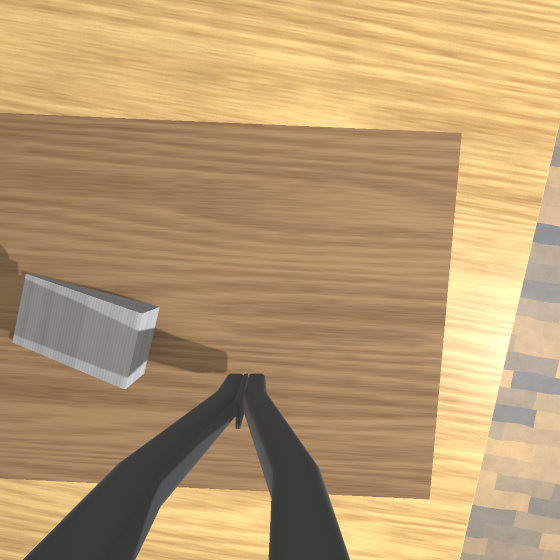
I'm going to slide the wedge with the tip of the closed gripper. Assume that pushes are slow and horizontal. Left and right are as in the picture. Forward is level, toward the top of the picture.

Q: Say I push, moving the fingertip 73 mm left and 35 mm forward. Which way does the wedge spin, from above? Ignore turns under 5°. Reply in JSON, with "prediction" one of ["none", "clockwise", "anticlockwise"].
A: {"prediction": "anticlockwise"}

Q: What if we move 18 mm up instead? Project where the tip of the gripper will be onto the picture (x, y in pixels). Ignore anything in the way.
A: (241, 401)

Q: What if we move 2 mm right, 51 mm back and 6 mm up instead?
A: (249, 485)

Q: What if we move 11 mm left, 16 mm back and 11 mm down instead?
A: (230, 404)
